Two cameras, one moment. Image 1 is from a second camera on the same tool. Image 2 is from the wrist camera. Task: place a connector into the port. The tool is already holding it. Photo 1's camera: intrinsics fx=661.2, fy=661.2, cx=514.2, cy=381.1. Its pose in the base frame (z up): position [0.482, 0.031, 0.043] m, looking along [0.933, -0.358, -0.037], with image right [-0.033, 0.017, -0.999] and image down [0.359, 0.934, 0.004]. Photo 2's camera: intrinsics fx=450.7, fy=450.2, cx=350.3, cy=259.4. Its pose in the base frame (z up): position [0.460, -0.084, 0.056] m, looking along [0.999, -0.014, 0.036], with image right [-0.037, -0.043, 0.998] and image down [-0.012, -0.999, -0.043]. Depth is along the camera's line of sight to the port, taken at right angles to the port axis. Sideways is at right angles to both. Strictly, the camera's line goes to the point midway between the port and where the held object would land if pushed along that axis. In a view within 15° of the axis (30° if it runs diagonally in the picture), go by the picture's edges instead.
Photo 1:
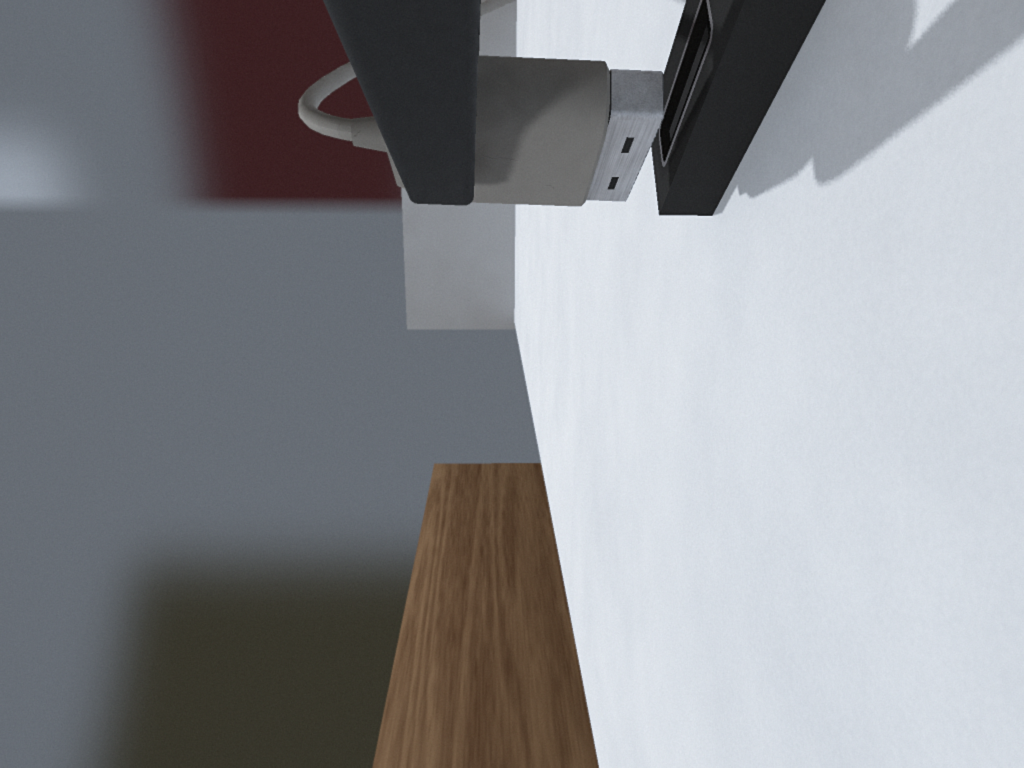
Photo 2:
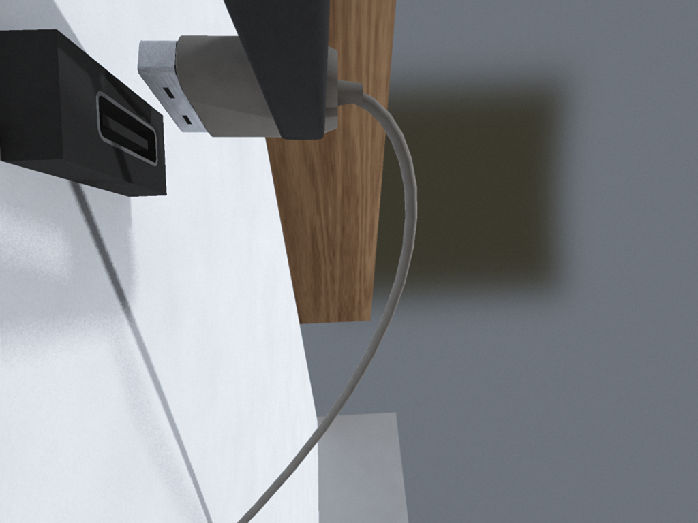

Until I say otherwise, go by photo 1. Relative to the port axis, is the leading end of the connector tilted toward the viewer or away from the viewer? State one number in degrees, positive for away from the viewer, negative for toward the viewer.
-1
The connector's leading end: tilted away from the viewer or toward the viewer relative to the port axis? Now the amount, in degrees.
1° toward
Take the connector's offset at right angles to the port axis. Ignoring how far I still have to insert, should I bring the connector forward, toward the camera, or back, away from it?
I should bring it back.
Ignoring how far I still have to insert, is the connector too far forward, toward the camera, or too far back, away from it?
It's too far forward.
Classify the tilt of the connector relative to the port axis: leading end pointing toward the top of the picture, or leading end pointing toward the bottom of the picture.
down
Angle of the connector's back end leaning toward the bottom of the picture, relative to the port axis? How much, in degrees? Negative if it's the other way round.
-2
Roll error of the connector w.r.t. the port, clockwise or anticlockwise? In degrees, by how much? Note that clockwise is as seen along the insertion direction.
11° clockwise
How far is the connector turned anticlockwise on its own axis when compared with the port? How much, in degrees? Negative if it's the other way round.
-11
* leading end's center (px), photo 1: [642, 144]
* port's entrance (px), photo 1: [682, 88]
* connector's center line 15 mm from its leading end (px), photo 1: [551, 140]
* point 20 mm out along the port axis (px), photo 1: [563, 86]
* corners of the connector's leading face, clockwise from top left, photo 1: [664, 67], [664, 116], [625, 204], [625, 164]
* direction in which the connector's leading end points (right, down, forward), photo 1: [1.00, 0.03, 0.03]
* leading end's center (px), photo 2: [163, 91]
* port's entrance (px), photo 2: [131, 133]
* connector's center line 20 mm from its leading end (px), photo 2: [248, 92]
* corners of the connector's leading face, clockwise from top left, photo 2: [139, 37], [184, 106], [182, 134], [136, 72]
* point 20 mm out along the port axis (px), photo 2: [217, 130]
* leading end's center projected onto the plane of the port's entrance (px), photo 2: [132, 92]
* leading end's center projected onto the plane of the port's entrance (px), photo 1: [685, 144]
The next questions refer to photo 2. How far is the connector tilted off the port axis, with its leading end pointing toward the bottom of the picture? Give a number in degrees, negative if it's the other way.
-2
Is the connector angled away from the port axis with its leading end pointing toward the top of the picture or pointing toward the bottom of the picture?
up
